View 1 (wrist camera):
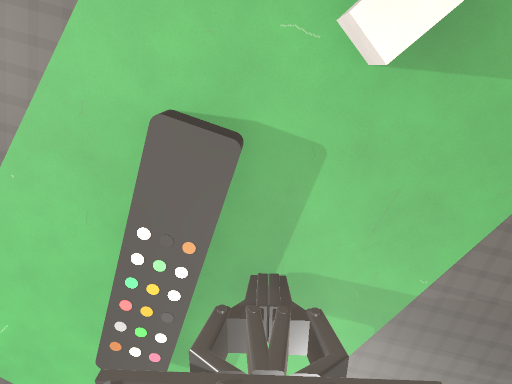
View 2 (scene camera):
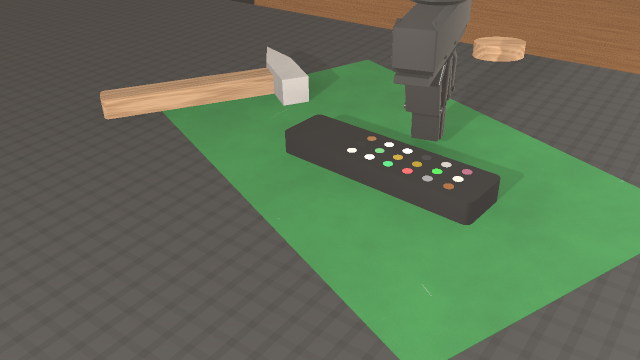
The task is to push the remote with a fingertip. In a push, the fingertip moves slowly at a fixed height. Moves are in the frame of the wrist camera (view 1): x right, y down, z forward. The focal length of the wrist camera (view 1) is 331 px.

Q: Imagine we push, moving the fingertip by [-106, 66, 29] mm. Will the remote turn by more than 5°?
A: Yes.
